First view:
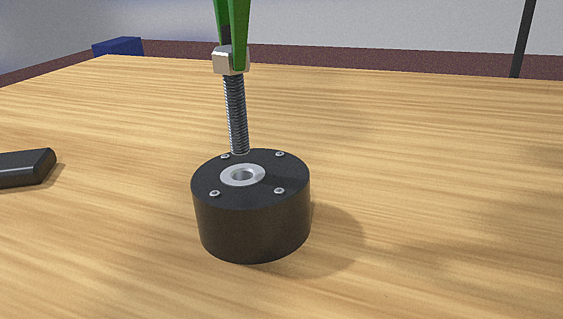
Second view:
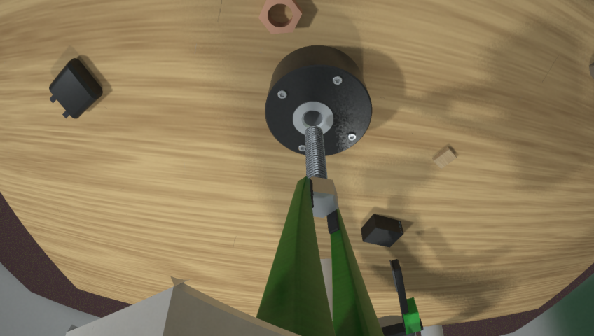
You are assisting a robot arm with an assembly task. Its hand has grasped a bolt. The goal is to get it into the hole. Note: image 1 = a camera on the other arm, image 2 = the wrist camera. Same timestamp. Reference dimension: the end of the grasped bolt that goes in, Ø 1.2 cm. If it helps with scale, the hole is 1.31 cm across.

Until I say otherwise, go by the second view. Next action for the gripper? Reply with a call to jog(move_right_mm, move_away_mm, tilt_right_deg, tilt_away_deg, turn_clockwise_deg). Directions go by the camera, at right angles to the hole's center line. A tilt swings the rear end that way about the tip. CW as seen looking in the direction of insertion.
jog(-0.2, 0.1, -2, -2, 0)
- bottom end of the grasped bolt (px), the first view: (240,151)
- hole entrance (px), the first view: (242,174)
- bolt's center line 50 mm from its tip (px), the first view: (232,70)
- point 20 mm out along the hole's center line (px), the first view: (239,145)
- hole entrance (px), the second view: (313,119)
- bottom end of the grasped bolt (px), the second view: (313,132)
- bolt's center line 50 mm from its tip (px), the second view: (317,189)
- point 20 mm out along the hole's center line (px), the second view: (313,136)
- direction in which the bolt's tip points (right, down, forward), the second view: [0.00, -0.69, 0.73]
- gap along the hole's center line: 16.0 mm
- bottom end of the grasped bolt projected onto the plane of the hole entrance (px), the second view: (313,119)
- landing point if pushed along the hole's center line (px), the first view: (242,174)
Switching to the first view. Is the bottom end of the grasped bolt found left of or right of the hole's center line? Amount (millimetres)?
right, 0.2 mm
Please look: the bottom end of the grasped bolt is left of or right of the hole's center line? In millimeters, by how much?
right, 0.2 mm
